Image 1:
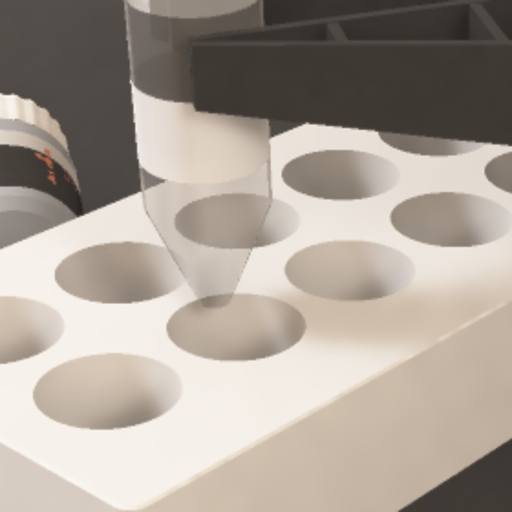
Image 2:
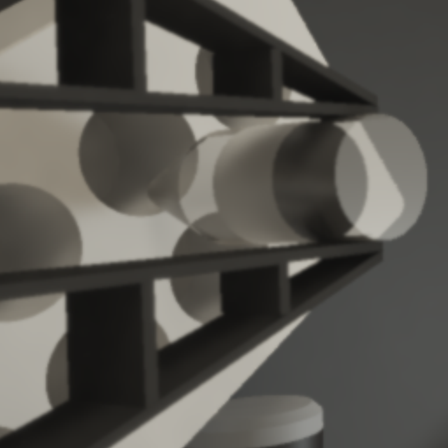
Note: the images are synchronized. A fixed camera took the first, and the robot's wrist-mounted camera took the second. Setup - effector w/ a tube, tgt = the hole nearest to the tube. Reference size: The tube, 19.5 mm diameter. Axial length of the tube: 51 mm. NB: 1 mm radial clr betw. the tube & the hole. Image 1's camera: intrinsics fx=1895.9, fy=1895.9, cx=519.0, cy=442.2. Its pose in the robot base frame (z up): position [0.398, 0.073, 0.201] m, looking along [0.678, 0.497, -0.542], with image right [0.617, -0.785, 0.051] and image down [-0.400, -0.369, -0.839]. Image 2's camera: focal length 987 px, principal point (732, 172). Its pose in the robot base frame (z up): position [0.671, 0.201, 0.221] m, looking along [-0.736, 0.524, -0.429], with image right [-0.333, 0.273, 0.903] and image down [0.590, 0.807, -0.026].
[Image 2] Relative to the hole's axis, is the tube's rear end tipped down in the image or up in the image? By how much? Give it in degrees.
up, 1°
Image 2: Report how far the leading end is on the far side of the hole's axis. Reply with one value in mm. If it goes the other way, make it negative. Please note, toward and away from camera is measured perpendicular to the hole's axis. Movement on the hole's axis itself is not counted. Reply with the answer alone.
2.2
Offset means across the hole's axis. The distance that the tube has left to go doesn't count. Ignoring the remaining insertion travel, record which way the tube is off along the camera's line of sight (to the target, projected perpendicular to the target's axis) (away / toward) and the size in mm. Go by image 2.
Away, 2.2 mm
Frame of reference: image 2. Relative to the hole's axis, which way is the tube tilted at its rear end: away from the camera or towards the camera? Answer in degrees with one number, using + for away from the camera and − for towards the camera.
2
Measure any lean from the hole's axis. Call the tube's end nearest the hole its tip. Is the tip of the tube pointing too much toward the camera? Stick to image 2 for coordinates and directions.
Yes
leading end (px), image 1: (214, 300)
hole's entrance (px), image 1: (236, 326)
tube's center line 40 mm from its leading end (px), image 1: (198, 62)
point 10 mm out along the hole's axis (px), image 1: (234, 269)
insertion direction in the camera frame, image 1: [-0.05, 0.84, 0.54]
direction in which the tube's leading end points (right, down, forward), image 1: [-0.03, 0.82, 0.57]
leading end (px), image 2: (160, 191)
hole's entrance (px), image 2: (141, 155)
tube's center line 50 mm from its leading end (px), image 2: (380, 177)
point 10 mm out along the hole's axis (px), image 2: (179, 153)
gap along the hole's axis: 1.3 mm
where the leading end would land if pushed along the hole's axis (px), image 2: (155, 191)
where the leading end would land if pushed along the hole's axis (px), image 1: (215, 307)
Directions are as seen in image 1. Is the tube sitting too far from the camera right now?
Yes
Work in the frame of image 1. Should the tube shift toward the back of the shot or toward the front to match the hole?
Toward the front
